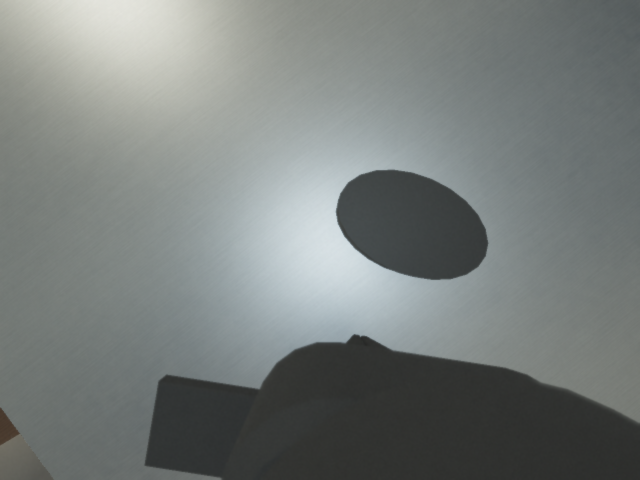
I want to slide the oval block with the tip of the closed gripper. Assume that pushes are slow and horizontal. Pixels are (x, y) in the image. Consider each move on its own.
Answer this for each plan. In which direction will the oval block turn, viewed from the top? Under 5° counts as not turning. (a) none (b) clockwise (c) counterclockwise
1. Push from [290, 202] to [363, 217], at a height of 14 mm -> a
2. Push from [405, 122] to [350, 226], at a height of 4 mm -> c
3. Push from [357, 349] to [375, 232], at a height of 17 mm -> b
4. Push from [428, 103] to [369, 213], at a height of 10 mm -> c
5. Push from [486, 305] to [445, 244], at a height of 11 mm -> c
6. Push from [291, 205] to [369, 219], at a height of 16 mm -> a
